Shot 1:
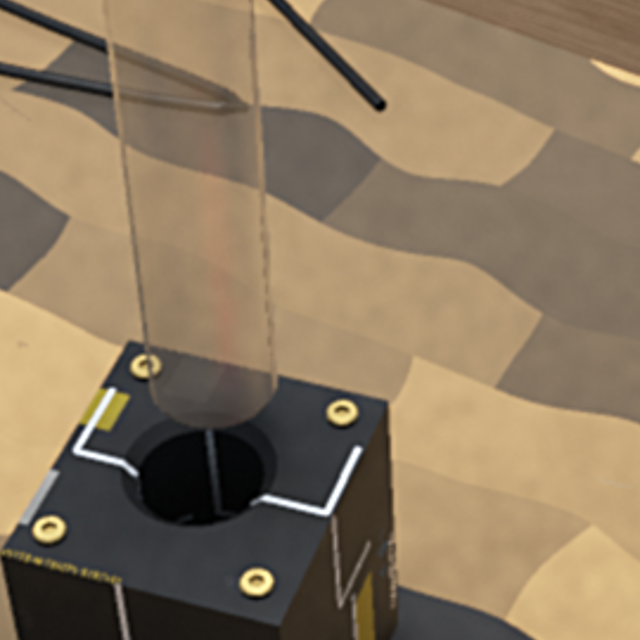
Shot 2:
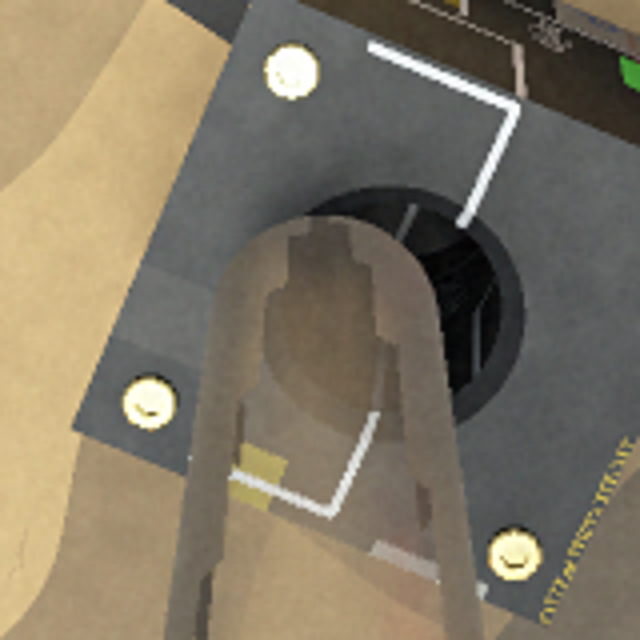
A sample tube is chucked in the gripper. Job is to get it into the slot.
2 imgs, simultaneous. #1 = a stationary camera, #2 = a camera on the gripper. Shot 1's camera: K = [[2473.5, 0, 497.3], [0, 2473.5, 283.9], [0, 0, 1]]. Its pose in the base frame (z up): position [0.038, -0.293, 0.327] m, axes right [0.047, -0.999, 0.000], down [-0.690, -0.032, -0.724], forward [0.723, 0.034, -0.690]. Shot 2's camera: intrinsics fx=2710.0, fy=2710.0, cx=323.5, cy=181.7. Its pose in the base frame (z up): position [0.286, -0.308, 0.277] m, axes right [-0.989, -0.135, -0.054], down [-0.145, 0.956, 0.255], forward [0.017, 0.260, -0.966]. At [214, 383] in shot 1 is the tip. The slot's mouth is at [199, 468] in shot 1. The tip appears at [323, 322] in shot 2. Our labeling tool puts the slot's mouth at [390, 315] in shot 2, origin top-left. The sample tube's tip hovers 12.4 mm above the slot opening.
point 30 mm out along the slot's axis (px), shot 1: [181, 324]
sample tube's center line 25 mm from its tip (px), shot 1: [203, 265]
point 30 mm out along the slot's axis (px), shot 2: [378, 435]
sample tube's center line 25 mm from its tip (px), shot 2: [323, 422]
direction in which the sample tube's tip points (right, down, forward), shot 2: [0.00, -0.24, 0.97]
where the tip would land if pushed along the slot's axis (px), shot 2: [331, 278]
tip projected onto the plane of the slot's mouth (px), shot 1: [220, 441]

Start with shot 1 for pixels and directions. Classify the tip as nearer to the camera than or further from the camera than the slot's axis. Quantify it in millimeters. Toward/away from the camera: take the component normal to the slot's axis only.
4.8 mm further

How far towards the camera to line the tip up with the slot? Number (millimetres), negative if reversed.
4.8

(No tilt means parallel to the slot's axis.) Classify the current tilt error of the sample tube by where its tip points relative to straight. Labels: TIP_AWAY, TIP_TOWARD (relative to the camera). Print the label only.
TIP_AWAY

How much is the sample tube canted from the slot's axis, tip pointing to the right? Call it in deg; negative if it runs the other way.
-1

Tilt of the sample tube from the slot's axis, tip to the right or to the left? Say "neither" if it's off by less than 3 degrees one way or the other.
neither

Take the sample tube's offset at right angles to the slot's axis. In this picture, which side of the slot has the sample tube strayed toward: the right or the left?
It has strayed toward the right.

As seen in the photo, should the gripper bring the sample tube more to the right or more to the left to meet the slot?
It should bring it more to the left.

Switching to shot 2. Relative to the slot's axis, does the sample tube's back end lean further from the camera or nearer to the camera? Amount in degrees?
1 degree nearer

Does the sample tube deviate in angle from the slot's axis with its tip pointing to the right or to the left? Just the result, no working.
left

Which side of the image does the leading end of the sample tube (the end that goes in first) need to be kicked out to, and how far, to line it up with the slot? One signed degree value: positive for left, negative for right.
-3°
